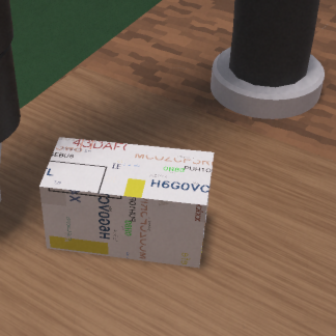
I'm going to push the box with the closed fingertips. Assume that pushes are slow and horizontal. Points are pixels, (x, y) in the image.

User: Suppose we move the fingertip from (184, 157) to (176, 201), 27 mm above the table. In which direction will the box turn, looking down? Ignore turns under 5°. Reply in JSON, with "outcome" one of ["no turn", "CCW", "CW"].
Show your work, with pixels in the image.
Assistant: In the image, it goes mostly down.
The center of mass is at (128, 201).
The push's line passes right of the center of mass.
Pushing down, right of the center of mass, turns it clockwise.
Answer: {"outcome": "CW"}
